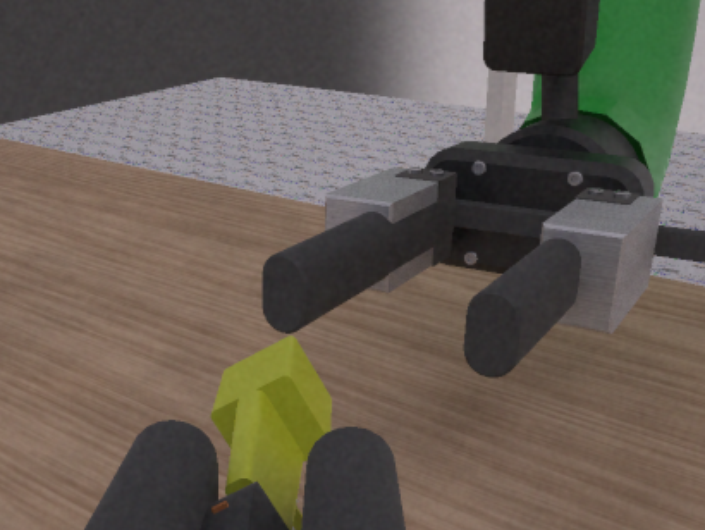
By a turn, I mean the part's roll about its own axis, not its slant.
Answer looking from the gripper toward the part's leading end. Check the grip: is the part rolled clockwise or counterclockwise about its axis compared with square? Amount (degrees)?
Counterclockwise, 31°
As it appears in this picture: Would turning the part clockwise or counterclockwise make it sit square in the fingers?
Clockwise
